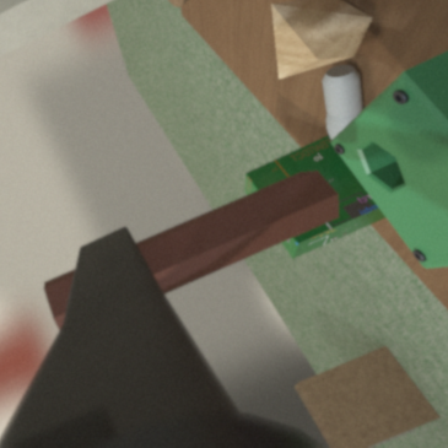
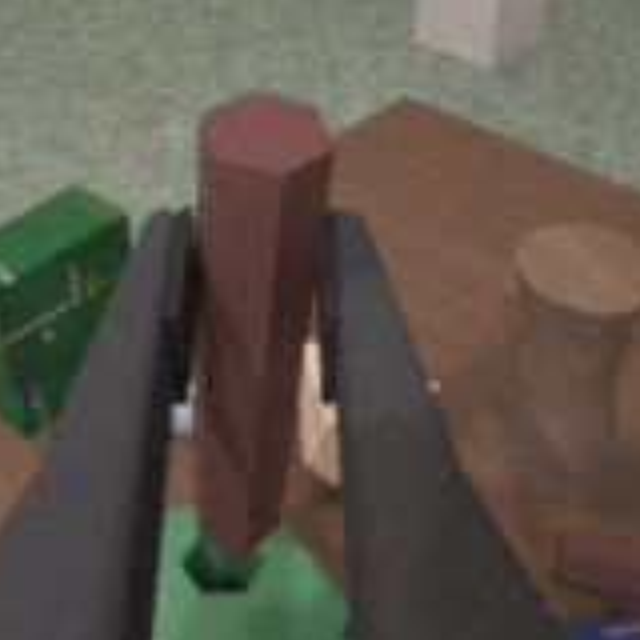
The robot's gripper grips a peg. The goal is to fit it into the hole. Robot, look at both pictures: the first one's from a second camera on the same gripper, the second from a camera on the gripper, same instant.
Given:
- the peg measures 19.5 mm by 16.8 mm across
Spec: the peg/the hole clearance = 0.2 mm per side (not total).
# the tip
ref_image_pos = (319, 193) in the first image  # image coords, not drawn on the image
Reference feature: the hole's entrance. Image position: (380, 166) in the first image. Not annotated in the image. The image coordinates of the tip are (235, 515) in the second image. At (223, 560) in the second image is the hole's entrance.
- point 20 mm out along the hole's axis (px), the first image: (328, 189)
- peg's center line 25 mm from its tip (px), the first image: (255, 221)
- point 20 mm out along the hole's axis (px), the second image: (219, 508)
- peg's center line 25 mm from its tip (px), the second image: (240, 448)
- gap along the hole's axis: 26.9 mm
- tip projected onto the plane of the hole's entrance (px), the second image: (239, 585)
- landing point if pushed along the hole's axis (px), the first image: (392, 160)
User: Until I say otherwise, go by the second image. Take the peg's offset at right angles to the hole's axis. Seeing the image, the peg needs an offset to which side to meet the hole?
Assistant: The left
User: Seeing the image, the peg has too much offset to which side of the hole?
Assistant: The right
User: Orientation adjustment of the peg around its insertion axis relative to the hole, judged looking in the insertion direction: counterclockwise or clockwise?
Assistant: counterclockwise
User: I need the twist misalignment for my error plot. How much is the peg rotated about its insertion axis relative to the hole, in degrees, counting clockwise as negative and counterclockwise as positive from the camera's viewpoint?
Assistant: -18.3°
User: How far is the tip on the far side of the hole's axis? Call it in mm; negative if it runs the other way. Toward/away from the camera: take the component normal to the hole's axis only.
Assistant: -7.6
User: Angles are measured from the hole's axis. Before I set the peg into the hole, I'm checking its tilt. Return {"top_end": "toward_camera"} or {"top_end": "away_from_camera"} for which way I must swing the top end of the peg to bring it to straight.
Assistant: {"top_end": "away_from_camera"}
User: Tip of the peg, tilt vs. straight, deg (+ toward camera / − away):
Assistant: -7.7°
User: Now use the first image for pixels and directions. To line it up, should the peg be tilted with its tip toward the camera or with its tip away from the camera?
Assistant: Tilt it 8.7° with its tip toward the camera.
